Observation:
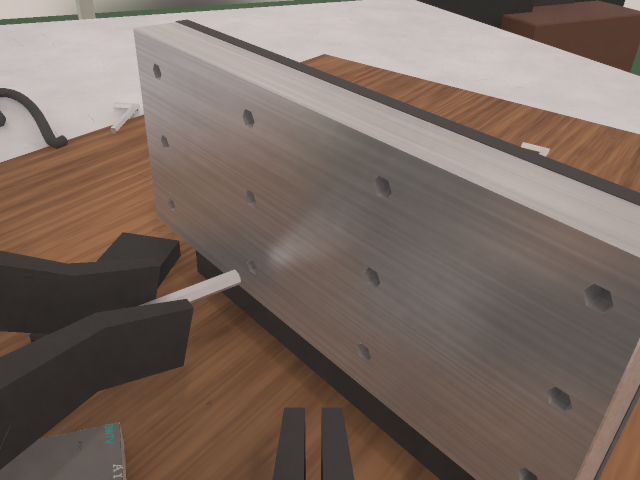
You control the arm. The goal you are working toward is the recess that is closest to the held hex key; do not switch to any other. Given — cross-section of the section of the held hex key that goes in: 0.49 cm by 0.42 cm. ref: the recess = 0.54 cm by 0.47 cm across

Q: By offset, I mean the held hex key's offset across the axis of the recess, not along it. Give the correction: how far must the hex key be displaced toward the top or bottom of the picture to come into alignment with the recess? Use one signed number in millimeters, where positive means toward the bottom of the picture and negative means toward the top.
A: -1.0 mm
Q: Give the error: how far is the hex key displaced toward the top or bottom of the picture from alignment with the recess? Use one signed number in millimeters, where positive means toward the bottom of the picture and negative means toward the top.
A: +1.0 mm
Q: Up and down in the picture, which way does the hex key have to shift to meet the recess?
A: Up
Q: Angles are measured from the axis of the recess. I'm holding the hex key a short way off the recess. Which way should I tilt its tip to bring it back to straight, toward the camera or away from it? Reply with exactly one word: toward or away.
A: away
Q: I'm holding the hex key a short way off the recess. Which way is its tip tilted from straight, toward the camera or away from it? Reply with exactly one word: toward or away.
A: toward
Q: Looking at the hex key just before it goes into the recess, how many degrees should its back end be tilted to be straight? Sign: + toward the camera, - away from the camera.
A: +6°
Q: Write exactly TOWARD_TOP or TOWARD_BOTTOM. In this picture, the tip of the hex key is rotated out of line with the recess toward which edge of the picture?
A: TOWARD_BOTTOM
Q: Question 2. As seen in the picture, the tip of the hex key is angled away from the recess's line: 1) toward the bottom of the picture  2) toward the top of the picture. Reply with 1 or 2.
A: 1
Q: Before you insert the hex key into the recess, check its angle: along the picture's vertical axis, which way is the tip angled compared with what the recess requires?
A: Down
